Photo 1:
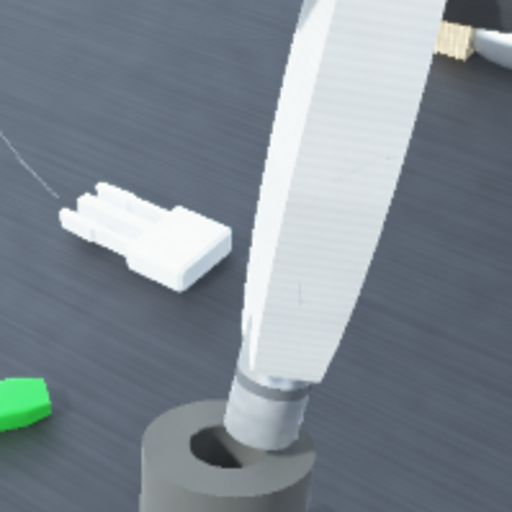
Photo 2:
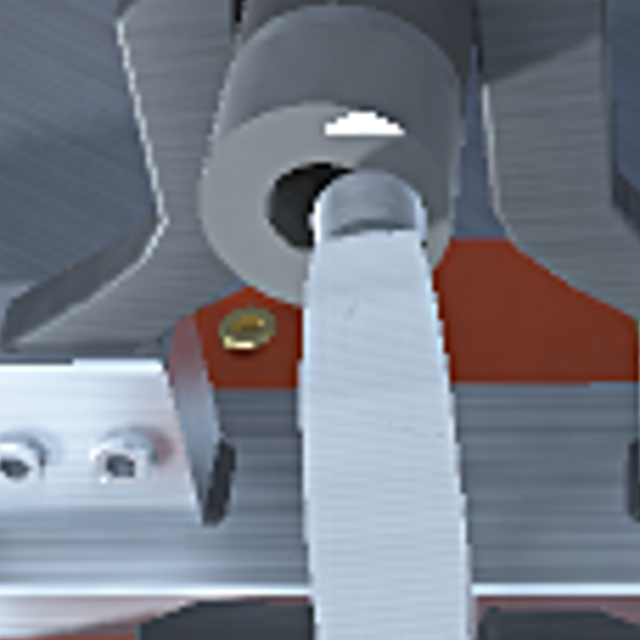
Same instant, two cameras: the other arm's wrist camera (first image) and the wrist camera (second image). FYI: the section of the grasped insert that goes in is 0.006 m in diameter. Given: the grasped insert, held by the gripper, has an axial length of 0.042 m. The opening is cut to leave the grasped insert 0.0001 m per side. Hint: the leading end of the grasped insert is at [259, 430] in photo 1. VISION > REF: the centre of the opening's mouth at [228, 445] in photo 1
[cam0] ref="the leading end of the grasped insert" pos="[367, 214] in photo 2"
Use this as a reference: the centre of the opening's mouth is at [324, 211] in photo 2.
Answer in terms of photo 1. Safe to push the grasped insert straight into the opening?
Not yet. Tilt the grasped insert's tail end 7.9° left and 2.3° closer to the camera, pivoting on its leading end. Move the grasped insert 2.4 mm left and 0.9 mm closer to the camera. Then push it straight in.
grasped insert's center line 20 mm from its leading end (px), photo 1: [322, 190]
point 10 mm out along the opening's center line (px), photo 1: [236, 335]
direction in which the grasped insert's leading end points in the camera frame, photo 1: [-0.15, 0.80, 0.58]
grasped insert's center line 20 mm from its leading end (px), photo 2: [385, 457]
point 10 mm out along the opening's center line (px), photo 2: [303, 327]
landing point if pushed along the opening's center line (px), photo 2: [369, 202]
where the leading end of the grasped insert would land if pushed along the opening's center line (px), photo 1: [258, 441]
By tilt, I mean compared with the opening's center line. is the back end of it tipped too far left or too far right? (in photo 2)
right
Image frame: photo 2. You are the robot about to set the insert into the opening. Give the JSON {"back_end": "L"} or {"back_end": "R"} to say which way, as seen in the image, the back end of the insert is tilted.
{"back_end": "R"}
